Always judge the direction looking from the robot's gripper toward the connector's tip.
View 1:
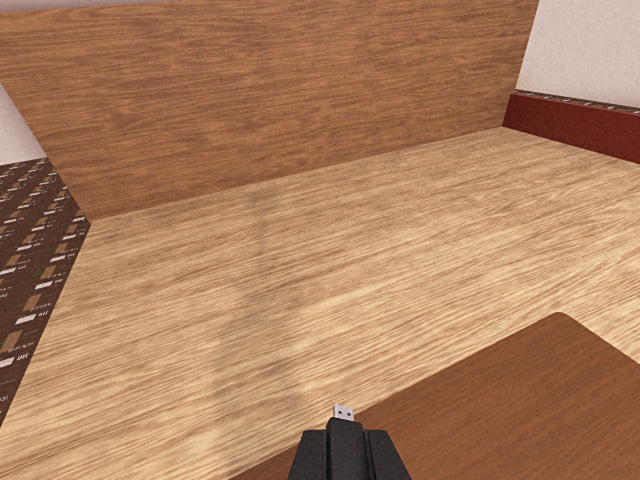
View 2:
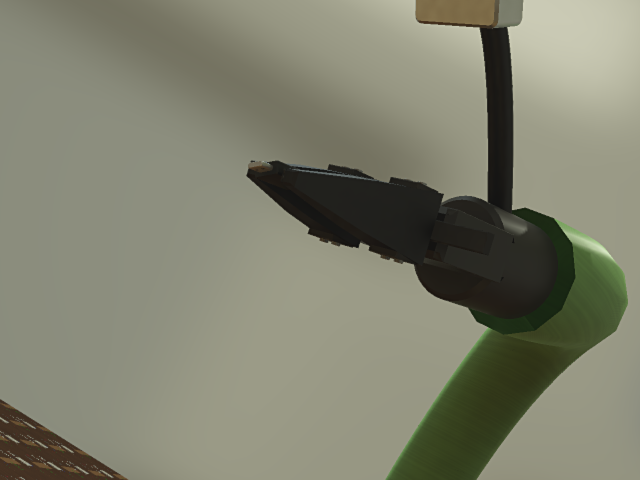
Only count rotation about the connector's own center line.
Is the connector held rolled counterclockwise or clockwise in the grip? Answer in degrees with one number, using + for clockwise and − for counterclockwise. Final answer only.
18

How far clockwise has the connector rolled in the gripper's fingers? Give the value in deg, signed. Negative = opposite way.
18
